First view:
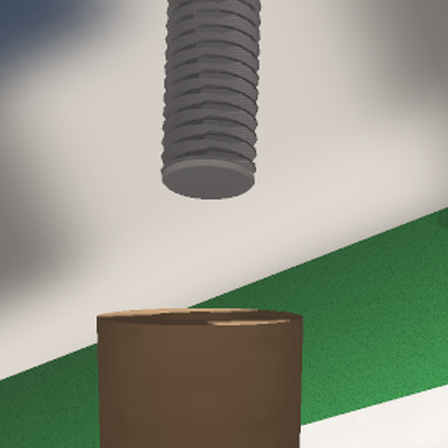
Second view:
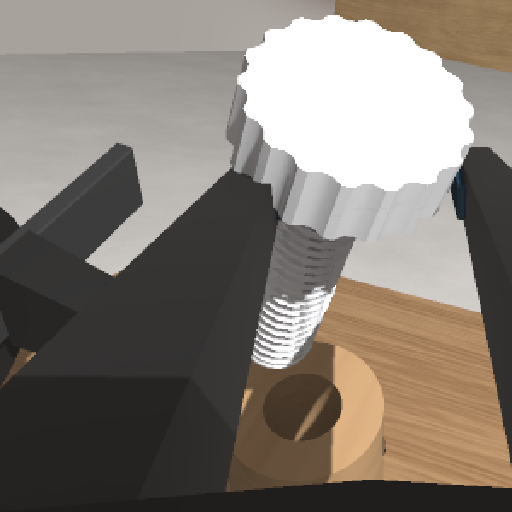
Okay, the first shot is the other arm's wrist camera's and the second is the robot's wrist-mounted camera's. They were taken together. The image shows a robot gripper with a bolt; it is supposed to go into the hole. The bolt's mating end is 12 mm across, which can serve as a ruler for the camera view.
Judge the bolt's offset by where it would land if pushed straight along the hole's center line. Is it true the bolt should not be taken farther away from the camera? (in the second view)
Yes
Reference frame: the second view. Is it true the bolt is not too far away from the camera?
No
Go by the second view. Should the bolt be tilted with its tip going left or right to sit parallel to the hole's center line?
right
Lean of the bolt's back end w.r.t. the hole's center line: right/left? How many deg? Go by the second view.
right, 13.4 deg
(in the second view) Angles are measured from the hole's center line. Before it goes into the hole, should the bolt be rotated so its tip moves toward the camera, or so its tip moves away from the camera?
It should be rotated so its tip moves toward the camera.
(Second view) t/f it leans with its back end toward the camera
true
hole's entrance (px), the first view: (199, 315)
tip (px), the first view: (208, 183)
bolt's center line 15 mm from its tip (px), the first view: (212, 67)
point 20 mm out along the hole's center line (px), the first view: (199, 157)
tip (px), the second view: (275, 335)
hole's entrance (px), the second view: (302, 405)
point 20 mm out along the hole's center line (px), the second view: (297, 323)
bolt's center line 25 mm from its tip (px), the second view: (308, 240)
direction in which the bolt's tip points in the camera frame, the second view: [-0.27, 0.72, 0.64]
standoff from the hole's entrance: 16.5 mm
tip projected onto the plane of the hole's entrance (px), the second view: (280, 403)
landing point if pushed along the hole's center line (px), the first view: (207, 318)
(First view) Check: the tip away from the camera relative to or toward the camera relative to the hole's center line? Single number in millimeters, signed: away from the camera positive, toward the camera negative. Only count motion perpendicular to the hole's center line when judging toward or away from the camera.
-3.6
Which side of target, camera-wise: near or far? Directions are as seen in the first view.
Near.
